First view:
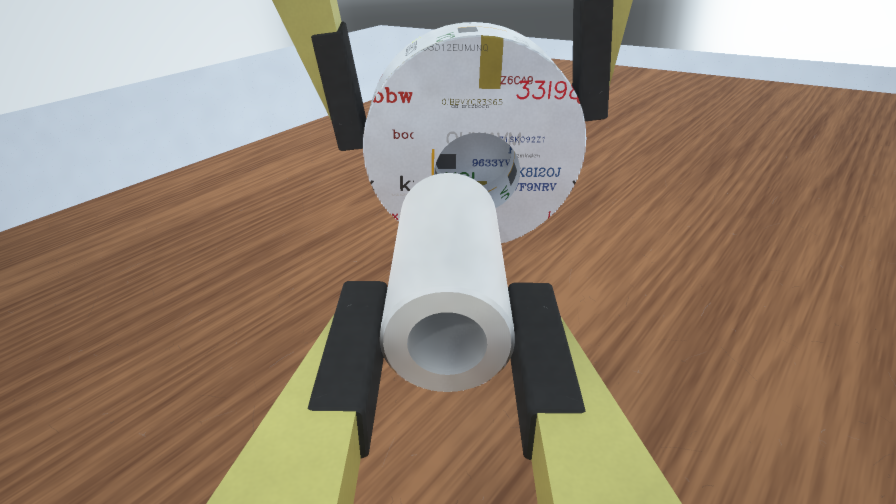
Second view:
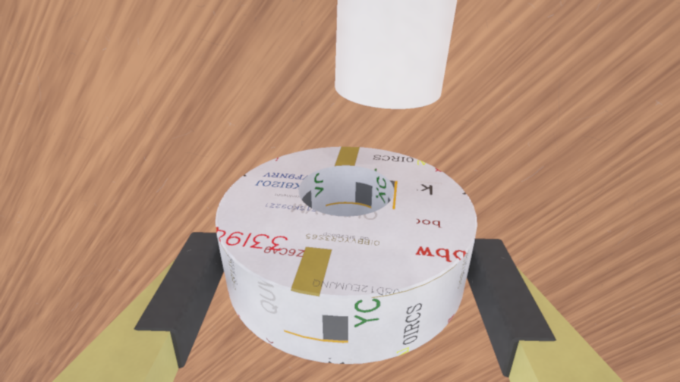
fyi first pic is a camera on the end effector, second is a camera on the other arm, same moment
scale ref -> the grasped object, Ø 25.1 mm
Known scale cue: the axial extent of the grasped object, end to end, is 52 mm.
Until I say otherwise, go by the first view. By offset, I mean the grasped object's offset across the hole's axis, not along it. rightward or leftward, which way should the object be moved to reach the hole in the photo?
rightward

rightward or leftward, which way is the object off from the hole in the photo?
leftward

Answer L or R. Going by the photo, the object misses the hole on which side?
L

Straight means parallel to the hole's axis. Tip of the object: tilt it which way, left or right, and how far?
2° to the left

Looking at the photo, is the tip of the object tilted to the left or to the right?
To the right.

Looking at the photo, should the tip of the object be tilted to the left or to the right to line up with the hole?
To the left.

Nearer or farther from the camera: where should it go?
farther

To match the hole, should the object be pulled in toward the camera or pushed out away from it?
Pushed out
